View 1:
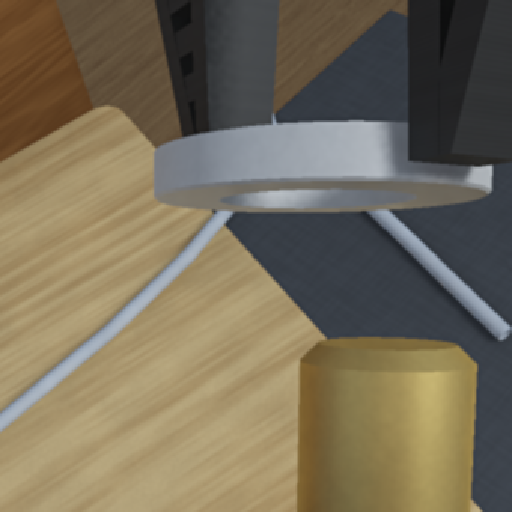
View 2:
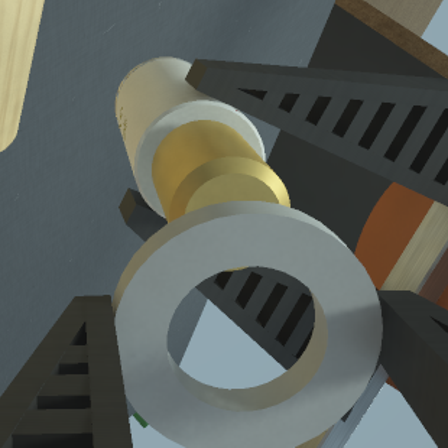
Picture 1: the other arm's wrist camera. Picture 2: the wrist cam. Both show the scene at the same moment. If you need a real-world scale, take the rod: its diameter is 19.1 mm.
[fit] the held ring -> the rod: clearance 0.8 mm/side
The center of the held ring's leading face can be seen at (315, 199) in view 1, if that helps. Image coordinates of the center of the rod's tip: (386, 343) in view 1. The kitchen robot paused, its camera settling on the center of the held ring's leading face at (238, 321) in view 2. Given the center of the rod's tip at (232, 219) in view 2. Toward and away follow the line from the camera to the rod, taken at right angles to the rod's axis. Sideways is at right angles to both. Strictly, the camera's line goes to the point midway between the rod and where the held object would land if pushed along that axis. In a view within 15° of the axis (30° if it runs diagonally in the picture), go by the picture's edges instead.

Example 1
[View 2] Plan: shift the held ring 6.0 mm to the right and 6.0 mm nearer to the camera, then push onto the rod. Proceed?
Yes. It's already straight, so go ahead.
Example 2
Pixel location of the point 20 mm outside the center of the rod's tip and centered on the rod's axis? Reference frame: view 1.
(392, 159)
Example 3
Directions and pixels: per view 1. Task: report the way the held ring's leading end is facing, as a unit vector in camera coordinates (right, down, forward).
[0.00, 0.99, 0.12]
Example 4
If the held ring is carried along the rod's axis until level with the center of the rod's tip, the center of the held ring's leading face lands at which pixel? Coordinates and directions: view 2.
(214, 268)
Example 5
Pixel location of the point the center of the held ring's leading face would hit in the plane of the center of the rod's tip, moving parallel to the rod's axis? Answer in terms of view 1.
(312, 344)
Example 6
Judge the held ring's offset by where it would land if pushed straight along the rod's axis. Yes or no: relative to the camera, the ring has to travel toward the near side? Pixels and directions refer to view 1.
No
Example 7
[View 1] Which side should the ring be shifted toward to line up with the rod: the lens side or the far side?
the far side
